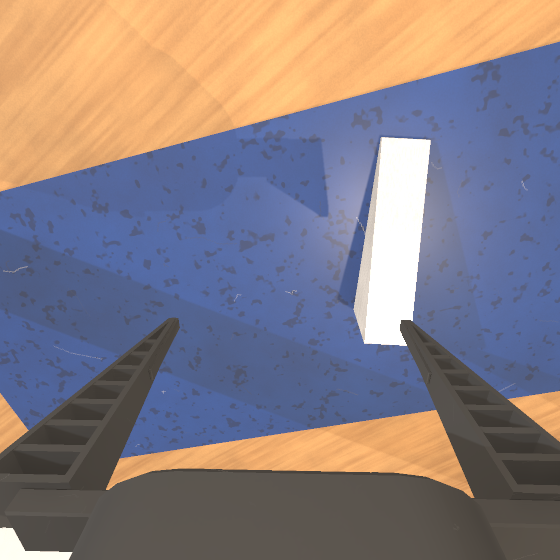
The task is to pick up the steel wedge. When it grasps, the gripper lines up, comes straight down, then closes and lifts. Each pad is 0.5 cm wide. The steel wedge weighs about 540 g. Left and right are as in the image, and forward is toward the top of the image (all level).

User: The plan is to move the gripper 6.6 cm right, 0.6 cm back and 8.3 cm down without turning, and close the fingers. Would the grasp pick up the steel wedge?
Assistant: Yes
